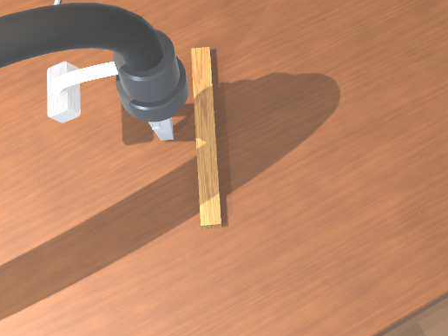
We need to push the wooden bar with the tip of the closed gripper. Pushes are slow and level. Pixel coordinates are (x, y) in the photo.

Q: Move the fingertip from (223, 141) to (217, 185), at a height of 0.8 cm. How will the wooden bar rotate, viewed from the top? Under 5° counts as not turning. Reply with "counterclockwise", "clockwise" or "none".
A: none
